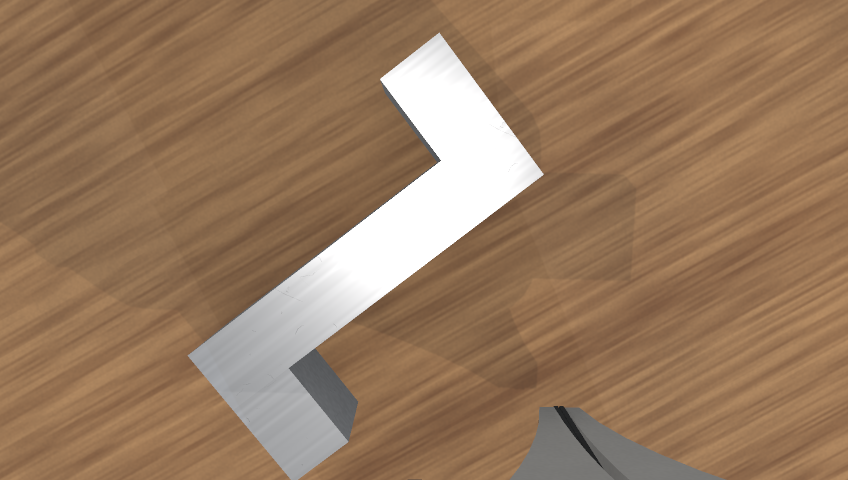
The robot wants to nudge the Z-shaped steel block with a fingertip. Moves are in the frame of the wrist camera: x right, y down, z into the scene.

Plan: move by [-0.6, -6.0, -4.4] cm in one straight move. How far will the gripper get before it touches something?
All the way

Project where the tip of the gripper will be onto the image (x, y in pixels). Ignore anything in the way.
[582, 104]

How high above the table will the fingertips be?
4.9 cm
